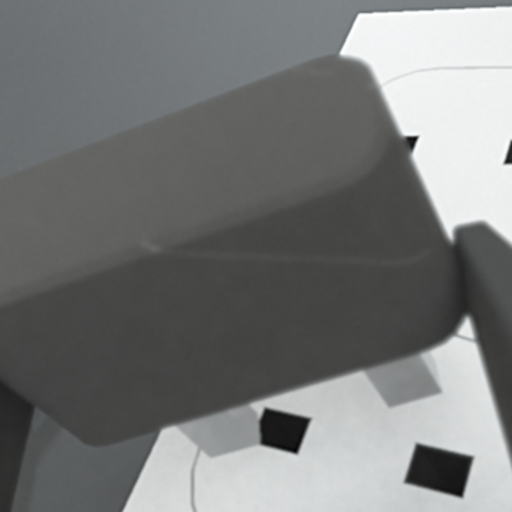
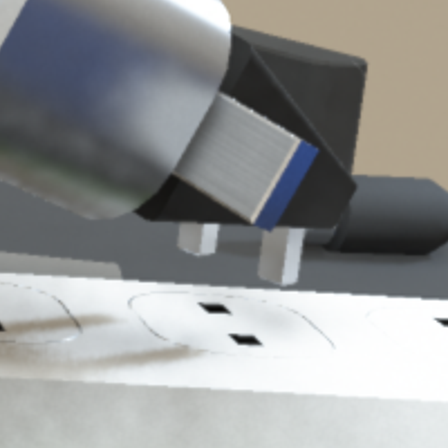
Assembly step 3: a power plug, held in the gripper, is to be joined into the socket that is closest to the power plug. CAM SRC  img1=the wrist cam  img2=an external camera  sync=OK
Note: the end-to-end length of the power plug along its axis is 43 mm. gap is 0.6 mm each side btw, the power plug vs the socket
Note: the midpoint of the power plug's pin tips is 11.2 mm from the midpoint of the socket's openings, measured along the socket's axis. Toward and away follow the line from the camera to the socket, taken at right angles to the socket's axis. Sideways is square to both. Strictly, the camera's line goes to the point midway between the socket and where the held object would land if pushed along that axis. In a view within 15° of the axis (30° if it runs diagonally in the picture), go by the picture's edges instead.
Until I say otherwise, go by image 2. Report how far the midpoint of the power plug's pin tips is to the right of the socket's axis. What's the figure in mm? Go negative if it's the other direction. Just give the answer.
-0.4
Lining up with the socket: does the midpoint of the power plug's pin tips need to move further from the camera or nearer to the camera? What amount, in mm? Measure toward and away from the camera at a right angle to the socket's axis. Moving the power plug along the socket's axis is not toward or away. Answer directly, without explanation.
0.3 mm further
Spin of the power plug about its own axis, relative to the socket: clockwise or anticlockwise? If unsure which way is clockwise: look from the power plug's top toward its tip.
anticlockwise
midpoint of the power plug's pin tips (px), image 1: (322,412)
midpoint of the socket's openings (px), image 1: (355,448)
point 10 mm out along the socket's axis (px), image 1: (326,413)
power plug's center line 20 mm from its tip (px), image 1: (251,325)
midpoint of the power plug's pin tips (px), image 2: (235,266)
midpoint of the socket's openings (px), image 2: (229,323)
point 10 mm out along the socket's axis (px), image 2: (236,272)
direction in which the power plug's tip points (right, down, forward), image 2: [-0.12, 0.96, 0.24]
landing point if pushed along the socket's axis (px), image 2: (227,324)
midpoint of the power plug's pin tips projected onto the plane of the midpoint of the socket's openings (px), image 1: (355,452)
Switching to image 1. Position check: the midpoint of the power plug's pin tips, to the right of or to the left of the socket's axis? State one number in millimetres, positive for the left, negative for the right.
0.3
